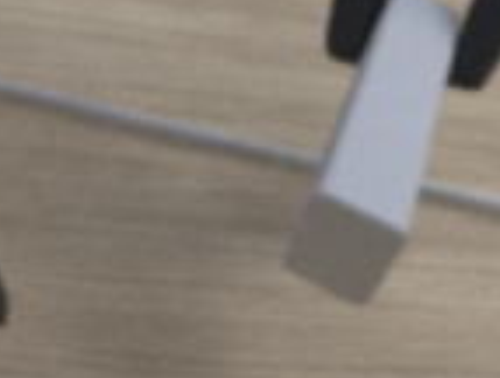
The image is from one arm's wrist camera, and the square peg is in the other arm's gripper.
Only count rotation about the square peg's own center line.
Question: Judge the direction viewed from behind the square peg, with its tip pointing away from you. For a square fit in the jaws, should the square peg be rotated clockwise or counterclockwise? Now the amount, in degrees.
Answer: clockwise, 19 deg

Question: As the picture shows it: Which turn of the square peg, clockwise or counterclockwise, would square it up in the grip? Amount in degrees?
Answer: counterclockwise, 19 deg

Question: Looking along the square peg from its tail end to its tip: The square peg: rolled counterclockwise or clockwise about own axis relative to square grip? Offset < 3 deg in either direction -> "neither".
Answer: counterclockwise

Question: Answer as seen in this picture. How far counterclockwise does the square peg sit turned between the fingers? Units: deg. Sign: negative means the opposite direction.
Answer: -19
